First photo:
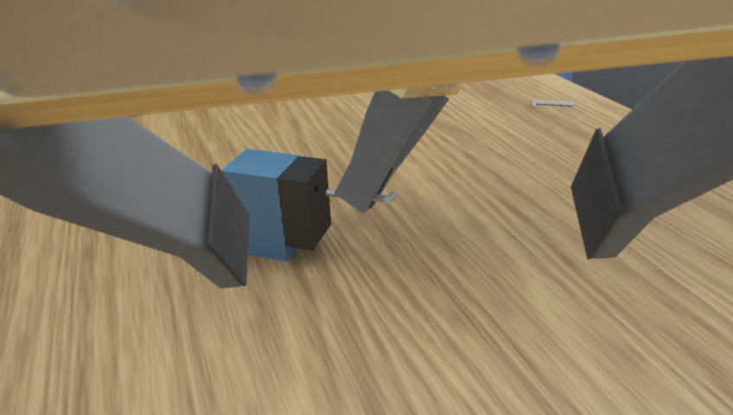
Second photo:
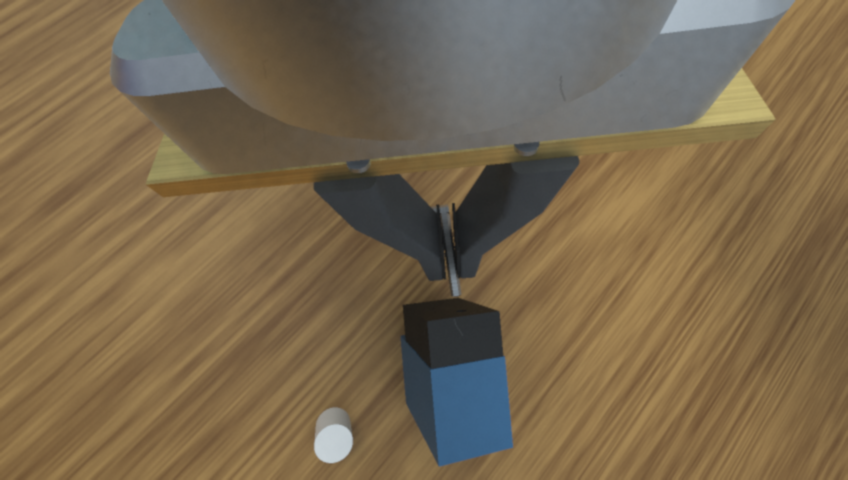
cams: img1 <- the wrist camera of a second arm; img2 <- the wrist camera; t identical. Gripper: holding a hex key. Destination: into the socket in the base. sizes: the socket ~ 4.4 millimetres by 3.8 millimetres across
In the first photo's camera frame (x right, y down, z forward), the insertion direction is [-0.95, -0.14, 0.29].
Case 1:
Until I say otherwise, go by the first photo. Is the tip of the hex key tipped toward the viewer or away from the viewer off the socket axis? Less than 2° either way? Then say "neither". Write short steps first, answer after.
Tip at [326, 192]
30 mm back along its center line: [381, 198]
If it were straight, that would be at [380, 200]
The difference has a component of 0.9 px away from the viewer
At about 0.52 px/mm, that's 0.9 / 0.52 = 1.7 mm
Its rear end leans asin(1.7 / 30) = 3° that way, so its tip points toward the viewer
Answer: toward
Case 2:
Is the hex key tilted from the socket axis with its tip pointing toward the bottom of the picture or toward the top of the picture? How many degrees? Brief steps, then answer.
Tip at [326, 192]
30 mm back along its center line: [381, 198]
If it were straight, that would be at [380, 200]
The difference has a component of 1.7 px toward the top of the picture
At about 1.91 px/mm, that's 1.7 / 1.91 = 0.9 mm
Its rear end leans asin(0.9 / 30) = 2° that way, so its tip points toward the bottom of the picture
Answer: down, 2°
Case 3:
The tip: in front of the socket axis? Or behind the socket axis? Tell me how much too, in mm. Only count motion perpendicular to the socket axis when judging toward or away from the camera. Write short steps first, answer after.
The first photo: tip at [326, 192], socket at [316, 188]
The second photo: tip at [456, 295], socket at [461, 310]
Let g be the gap along the axis, d the offset away from the first photo's camera, and s the offset downward in the first photo
s ≈ 1.2 mm
In the first photo it looks 6.0 mm out along the axis: 0.93 g + 0.37 d = 6.0
In the second photo it looks -1.5 mm across the axis (right is positive): -0.98 d + 0.2 s = -1.5
Solving: g = 5.7 mm, d = 1.8 mm
Answer: behind, 1.8 mm
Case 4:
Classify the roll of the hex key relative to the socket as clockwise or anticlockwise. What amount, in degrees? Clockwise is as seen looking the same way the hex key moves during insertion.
Can't tell exactly from this view: somewhere between 43° clockwise and 12° clockwise. A closer look or another angle would help.
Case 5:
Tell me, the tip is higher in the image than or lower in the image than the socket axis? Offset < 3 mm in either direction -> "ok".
ok
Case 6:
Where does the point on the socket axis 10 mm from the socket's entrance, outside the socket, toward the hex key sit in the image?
[333, 191]
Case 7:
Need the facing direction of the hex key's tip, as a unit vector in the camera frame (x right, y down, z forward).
[-0.97, -0.11, 0.24]
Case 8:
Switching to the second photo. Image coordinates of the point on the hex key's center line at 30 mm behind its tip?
[445, 220]
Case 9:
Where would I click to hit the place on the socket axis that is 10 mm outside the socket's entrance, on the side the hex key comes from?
[459, 285]
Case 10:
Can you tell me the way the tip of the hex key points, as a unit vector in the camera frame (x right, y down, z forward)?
[0.15, 0.99, -0.01]
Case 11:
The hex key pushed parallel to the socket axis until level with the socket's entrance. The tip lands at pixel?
[457, 310]
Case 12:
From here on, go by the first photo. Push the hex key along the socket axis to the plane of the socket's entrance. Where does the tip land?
[317, 191]
